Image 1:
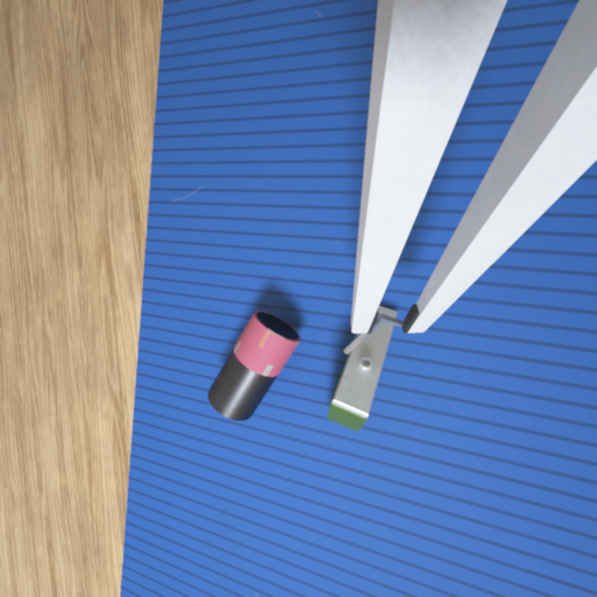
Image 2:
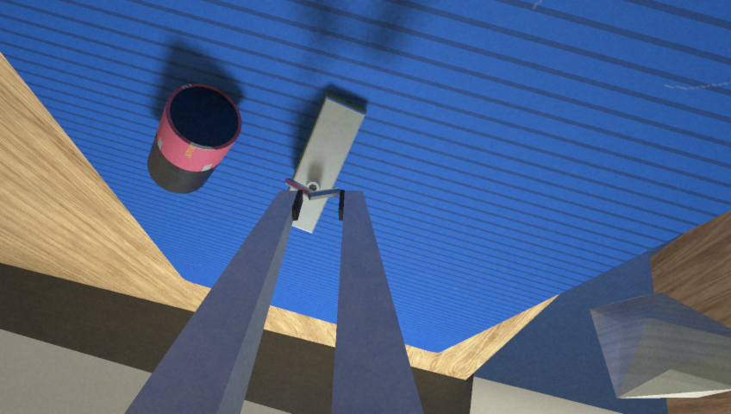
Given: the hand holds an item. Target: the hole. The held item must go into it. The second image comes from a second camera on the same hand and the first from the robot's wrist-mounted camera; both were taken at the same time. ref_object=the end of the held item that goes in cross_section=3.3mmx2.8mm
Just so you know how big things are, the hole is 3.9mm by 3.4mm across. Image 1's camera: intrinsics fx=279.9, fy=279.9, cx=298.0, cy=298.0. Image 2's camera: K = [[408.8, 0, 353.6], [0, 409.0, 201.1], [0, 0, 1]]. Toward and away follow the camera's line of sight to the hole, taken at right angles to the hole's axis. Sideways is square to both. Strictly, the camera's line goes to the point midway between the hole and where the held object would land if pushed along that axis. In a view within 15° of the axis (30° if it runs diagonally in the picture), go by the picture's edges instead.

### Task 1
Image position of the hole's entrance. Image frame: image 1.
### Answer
[366, 362]
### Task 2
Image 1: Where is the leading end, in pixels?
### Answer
[345, 351]
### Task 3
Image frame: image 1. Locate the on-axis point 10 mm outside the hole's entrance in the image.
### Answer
[369, 355]
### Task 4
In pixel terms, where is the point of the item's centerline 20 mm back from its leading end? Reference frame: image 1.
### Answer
[368, 330]
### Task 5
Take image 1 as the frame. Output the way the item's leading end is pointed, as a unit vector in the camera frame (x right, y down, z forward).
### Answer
[-0.43, 0.62, 0.65]
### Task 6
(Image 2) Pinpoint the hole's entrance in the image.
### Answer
[312, 187]
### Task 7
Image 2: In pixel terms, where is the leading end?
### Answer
[287, 181]
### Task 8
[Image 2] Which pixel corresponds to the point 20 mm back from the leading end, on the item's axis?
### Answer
[303, 190]
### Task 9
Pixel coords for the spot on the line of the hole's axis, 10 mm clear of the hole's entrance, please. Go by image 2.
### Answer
[310, 196]
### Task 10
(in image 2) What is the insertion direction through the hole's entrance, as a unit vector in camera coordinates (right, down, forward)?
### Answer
[0.00, -0.41, 0.91]
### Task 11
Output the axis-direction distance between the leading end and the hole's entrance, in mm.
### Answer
3.6
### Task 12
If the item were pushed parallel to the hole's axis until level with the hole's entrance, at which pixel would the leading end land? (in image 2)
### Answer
[289, 178]
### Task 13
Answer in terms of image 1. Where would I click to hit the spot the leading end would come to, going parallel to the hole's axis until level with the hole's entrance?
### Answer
[345, 354]
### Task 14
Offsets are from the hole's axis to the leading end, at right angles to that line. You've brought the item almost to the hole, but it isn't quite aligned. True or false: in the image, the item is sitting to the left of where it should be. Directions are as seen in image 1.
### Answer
True
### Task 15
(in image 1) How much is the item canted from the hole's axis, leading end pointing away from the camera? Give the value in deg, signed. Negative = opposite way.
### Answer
-20
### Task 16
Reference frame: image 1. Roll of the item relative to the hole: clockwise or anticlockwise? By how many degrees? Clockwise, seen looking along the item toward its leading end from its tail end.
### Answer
Can't tell exactly from this view: somewhere between 17° anticlockwise and 52° anticlockwise. A closer look or another angle would help.
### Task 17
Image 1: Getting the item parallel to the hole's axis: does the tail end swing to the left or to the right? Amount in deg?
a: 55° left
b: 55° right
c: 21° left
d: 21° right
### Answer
c
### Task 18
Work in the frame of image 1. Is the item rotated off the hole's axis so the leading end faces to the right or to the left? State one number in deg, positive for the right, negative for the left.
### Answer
-21
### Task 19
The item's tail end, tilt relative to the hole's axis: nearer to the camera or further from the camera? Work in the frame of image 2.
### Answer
Nearer
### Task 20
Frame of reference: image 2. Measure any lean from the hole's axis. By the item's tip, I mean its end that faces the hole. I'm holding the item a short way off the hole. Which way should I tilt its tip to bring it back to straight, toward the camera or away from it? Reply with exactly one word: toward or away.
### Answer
toward
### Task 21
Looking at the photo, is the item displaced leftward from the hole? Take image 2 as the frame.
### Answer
Yes
